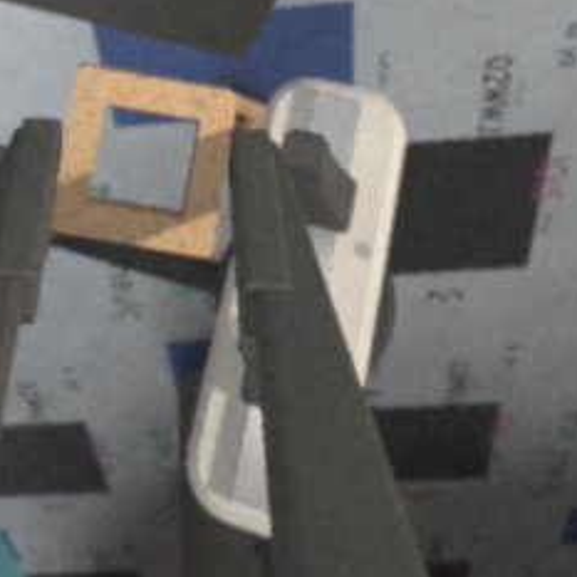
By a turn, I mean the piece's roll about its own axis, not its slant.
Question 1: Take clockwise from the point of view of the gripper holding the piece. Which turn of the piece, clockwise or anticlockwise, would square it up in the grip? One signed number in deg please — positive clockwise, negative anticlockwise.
-7.1

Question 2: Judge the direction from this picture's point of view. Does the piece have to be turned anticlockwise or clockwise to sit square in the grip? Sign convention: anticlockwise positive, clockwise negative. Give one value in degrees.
7.1

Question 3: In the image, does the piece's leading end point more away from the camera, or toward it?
away

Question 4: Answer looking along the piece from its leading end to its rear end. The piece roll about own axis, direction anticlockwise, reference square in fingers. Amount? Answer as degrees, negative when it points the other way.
7.1
